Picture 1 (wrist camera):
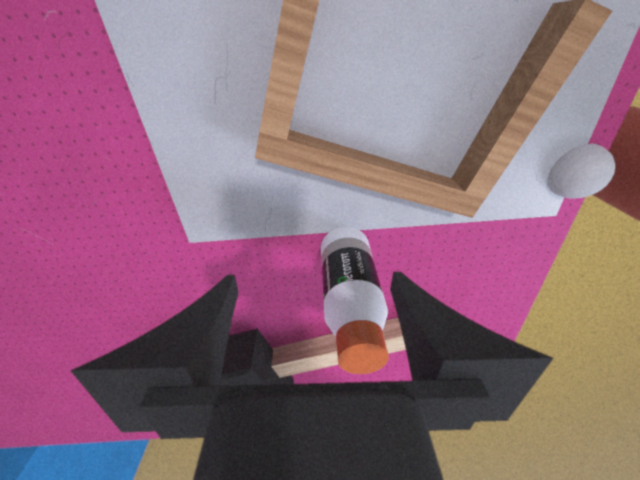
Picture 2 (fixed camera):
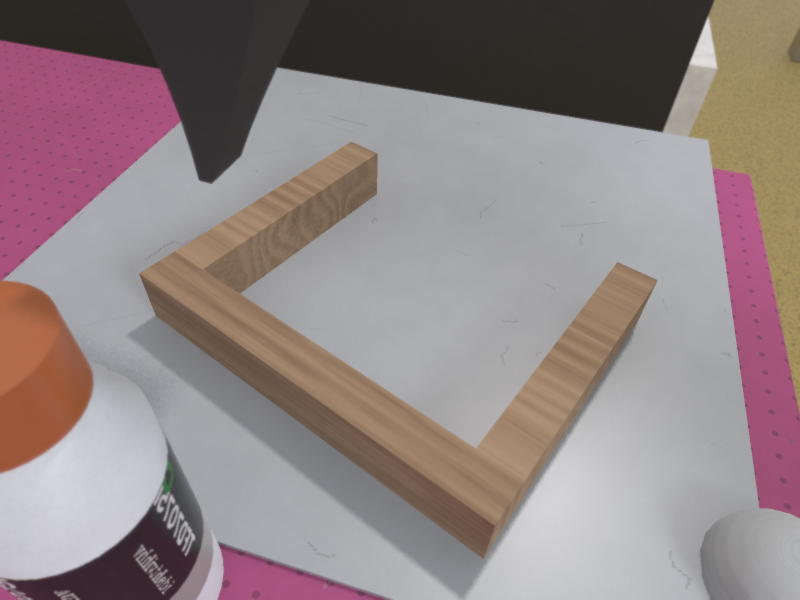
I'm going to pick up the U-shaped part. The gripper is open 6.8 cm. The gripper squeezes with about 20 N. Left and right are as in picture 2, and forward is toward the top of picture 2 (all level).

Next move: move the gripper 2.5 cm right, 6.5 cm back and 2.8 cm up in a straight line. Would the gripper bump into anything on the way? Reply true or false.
false
